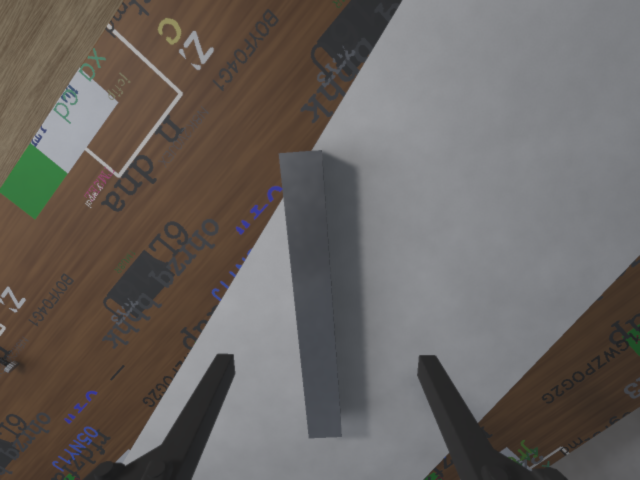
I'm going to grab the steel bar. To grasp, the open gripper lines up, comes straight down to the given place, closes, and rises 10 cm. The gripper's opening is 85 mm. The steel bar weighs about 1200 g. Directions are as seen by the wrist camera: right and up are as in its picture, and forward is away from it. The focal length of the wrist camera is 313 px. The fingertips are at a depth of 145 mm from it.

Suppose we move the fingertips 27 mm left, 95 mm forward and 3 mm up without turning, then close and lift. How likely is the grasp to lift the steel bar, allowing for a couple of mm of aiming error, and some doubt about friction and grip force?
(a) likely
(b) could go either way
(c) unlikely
a

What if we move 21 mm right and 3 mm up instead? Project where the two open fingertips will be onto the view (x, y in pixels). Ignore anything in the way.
(279, 357) and (462, 358)

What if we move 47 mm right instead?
(336, 364) and (520, 365)
